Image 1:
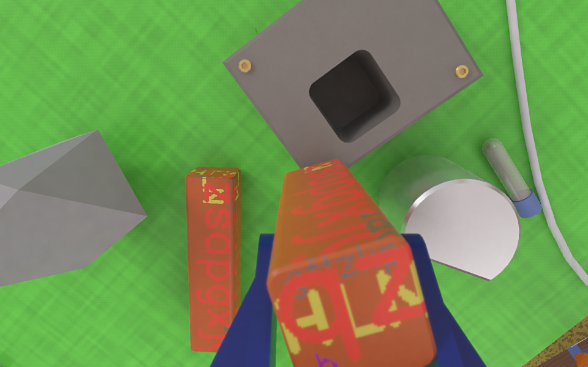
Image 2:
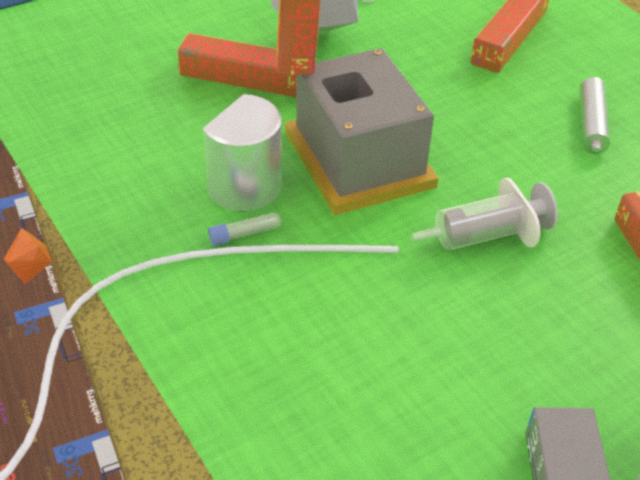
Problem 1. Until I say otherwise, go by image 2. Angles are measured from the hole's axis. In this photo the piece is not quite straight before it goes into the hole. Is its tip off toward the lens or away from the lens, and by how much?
Away from the lens, 2°

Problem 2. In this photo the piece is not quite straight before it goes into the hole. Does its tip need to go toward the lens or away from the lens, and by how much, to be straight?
Toward the lens, 2°

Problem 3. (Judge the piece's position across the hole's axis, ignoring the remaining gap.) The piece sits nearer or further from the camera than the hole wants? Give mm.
Further, 17.3 mm.

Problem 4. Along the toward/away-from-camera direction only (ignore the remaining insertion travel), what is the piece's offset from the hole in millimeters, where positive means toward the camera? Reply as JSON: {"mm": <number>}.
{"mm": -17.3}

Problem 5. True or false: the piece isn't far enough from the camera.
False

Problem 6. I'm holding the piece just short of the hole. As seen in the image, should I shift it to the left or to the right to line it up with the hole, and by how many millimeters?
To the right, 28.7 mm

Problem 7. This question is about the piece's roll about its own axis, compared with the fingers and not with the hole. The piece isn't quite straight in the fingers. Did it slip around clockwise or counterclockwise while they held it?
It slipped around counterclockwise, 16 degrees.

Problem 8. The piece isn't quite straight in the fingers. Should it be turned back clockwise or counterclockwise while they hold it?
It should be turned back clockwise, 16 degrees.

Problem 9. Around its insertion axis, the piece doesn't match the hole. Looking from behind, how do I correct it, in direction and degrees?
Counter-clockwise by 19°

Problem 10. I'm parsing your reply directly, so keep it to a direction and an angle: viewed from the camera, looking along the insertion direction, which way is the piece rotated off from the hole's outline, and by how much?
clockwise 19°

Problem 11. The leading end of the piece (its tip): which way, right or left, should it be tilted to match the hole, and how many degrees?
Right, 3°

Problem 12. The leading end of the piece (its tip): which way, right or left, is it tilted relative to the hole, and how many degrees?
Left, 3°

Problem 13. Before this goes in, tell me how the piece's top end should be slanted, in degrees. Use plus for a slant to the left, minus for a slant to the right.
+3°
